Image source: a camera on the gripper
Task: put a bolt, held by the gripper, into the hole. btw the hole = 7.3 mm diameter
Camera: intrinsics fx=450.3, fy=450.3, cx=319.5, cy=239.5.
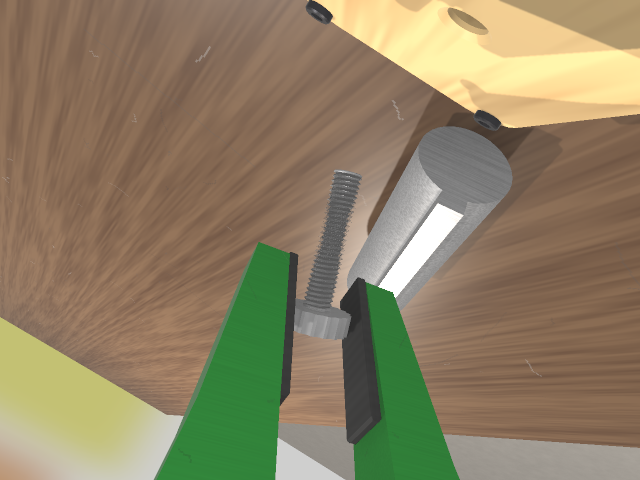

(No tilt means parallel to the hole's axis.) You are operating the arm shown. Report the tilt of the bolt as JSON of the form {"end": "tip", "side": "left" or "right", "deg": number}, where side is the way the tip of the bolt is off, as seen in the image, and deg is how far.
{"end": "tip", "side": "left", "deg": 18}

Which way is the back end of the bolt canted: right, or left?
It's canted right.

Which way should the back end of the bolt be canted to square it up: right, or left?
It should be canted left.

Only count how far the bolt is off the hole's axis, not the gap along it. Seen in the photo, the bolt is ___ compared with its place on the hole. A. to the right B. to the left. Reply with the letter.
B

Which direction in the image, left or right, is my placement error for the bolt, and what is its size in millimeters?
Left, 3.9 mm

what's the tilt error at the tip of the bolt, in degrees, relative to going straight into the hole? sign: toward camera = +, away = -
-9°

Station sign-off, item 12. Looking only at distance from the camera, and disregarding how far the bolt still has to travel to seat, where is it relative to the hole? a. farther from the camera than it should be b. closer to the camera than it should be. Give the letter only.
a

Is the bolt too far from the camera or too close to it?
Too far from the camera, by 14.2 mm.
